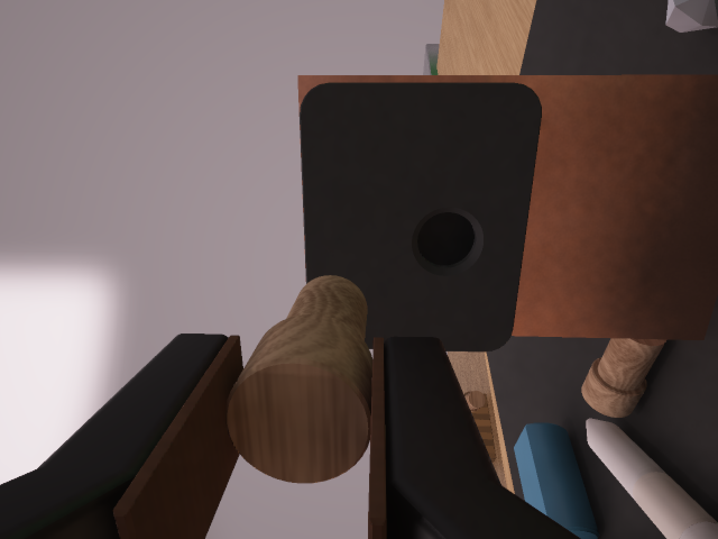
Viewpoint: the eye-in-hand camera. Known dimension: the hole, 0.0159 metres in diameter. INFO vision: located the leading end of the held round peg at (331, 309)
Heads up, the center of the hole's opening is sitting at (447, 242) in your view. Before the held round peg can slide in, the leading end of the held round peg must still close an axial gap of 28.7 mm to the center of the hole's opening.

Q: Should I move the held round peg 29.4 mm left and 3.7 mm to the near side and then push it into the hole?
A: Not yet. That move goes the wrong way. Move the held round peg 29.4 mm right and 3.7 mm to the near side. Then slide it straight in.
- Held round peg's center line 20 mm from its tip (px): (318, 354)
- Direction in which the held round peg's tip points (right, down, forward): [0.06, -0.31, 0.95]
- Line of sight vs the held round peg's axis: 24°
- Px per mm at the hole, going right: 3.7
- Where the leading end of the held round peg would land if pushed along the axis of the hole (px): (342, 266)
